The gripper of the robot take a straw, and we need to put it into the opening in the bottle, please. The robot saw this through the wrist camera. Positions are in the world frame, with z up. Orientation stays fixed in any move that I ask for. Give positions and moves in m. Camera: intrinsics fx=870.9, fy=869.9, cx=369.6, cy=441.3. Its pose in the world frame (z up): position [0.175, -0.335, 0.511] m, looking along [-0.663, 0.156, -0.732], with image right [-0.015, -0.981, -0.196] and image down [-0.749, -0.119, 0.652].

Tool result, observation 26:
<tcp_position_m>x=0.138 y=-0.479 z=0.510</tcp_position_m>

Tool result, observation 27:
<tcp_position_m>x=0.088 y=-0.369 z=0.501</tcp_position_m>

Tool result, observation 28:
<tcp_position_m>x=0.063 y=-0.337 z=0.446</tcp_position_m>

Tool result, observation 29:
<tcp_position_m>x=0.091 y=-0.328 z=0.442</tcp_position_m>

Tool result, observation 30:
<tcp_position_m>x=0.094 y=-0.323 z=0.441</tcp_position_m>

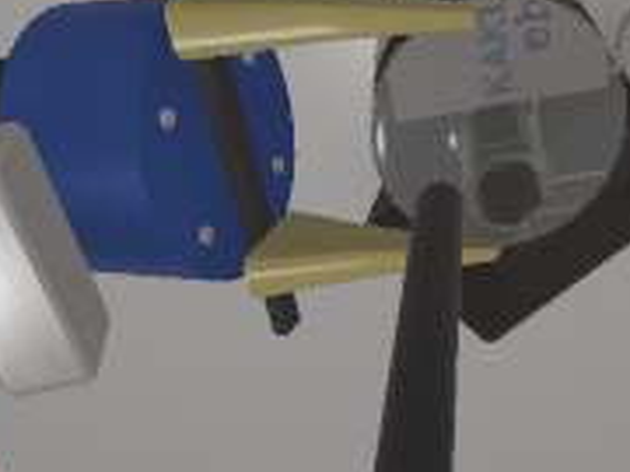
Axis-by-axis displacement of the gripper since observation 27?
x=0.006 y=0.046 z=-0.060
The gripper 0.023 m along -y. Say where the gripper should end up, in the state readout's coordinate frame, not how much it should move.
x=0.094 y=-0.346 z=0.441
